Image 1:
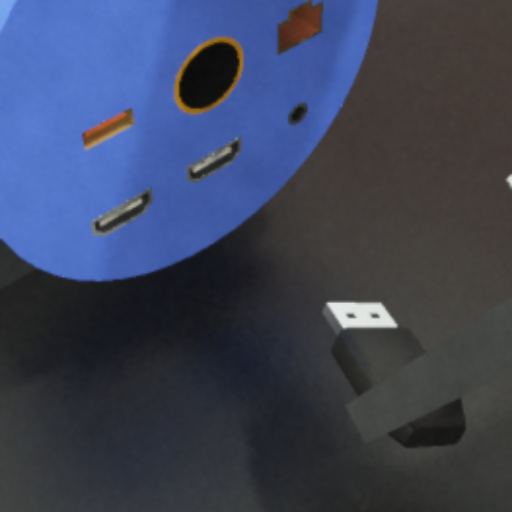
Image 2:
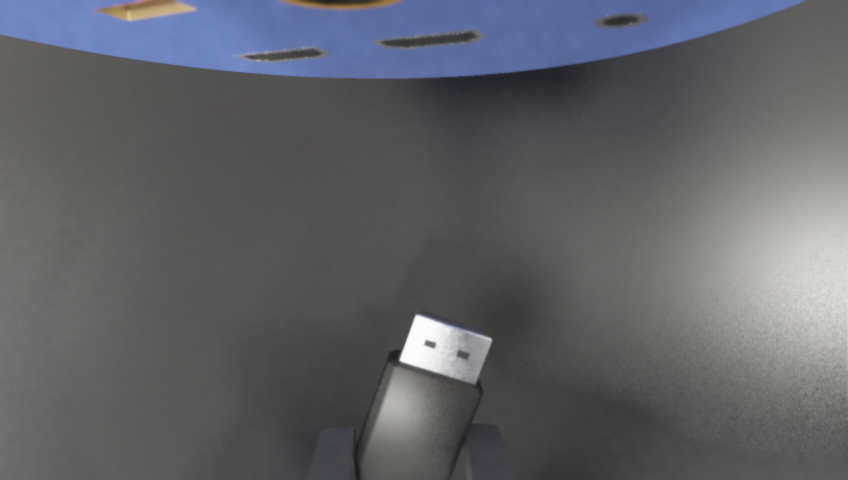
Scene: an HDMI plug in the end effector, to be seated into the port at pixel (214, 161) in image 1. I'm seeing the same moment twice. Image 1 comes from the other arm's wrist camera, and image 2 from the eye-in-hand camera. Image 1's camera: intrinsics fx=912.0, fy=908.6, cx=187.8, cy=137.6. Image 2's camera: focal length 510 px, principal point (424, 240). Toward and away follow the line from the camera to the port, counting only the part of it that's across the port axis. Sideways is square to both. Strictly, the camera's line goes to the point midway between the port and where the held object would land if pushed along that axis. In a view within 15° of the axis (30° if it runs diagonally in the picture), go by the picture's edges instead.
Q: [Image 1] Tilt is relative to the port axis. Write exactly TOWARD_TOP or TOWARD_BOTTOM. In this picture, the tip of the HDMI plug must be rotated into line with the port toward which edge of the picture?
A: TOWARD_BOTTOM
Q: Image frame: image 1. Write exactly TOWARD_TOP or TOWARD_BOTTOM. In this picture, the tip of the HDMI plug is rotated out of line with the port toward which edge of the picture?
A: TOWARD_TOP
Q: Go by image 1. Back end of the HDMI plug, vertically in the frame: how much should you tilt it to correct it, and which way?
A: 11°, up
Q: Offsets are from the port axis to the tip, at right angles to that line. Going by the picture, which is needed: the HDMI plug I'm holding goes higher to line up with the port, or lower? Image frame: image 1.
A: higher
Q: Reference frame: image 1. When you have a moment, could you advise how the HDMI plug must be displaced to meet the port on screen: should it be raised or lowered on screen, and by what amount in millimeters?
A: Raised, 5 mm
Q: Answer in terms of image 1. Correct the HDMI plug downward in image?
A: No
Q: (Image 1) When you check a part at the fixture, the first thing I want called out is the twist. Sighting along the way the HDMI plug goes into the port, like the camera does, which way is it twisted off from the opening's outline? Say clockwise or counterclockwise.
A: clockwise
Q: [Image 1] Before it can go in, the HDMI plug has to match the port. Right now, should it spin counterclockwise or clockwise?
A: counterclockwise
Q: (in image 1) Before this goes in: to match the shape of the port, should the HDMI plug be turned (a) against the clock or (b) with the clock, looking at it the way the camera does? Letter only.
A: a
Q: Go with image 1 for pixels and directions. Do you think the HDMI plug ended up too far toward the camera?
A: No
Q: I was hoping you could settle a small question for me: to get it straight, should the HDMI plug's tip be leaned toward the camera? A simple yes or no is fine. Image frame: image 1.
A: Yes
